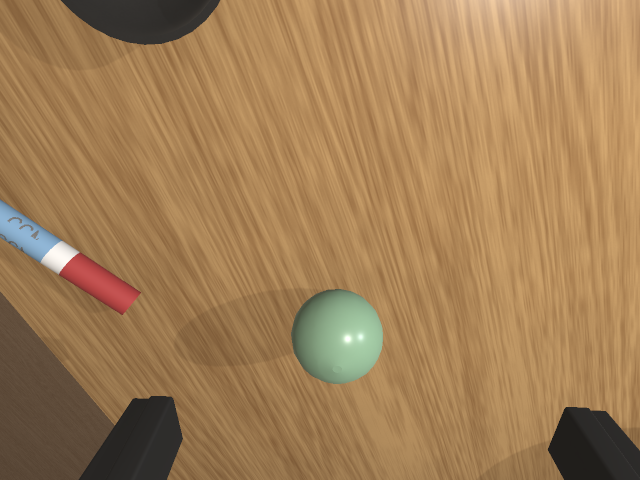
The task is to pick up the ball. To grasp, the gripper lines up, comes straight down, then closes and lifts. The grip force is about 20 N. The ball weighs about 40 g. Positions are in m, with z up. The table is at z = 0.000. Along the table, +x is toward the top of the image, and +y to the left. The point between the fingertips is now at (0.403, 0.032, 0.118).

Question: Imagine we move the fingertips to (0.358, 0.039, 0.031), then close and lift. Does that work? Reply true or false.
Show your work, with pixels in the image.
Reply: Open fingertips: (239, 336) and (431, 340)
Their height above the table: 0.031 m
Way in: clear.
The fingers overlap it by 0.020 m from their tips.
Width at the pads: 0.048 m
Once gripped, the pads press on it about 10° from head-on.
Weight: about 40 g
Center of mass: (336, 335), 0.002 m horizontally from the middle of where it's gripped
The pads can hold that.
Answer: true
